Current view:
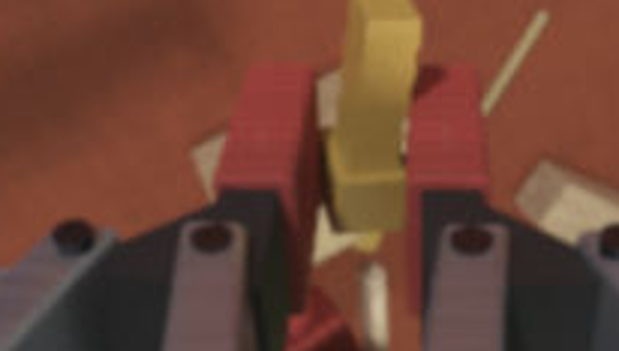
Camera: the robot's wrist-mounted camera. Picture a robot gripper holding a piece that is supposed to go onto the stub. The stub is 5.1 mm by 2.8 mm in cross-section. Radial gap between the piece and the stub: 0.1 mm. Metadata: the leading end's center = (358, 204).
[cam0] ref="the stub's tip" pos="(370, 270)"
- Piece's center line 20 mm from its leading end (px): (375, 84)
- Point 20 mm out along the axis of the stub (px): (364, 160)
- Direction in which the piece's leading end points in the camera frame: [-0.14, 0.86, 0.49]
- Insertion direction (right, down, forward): [0.01, 0.87, 0.49]
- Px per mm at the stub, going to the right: 6.9
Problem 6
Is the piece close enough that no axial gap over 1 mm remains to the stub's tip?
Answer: No
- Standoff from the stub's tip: 10.9 mm
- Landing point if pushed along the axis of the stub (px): (362, 261)
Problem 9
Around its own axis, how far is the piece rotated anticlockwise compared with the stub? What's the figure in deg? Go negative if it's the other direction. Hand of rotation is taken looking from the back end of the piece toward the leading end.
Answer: -17
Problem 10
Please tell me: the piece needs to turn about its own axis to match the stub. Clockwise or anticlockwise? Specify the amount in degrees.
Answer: 17° anticlockwise
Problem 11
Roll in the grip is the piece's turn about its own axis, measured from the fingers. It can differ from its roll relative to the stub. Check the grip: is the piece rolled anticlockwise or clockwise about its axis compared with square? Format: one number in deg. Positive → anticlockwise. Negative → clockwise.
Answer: +17
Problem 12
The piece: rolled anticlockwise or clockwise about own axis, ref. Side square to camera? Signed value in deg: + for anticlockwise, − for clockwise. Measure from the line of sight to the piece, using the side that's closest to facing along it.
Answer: +18
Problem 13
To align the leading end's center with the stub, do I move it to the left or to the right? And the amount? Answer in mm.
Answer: 1.1 mm right
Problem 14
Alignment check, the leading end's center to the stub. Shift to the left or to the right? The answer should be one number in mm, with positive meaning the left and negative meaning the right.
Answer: -1.1
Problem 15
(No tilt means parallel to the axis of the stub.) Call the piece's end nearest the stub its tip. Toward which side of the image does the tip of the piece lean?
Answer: Left
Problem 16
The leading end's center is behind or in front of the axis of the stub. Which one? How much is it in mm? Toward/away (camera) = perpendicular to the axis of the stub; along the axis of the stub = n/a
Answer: 2.1 mm behind
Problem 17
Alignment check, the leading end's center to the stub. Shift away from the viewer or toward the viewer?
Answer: Toward
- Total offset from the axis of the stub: 2.4 mm
